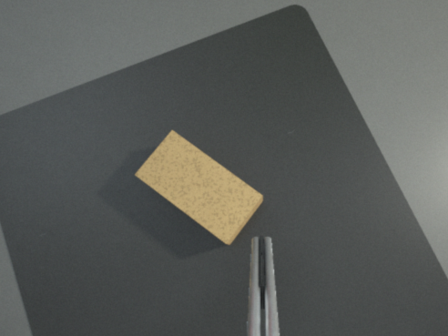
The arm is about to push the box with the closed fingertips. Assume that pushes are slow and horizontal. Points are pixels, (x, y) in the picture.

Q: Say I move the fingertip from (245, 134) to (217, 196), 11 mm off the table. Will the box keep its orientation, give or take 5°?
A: No.
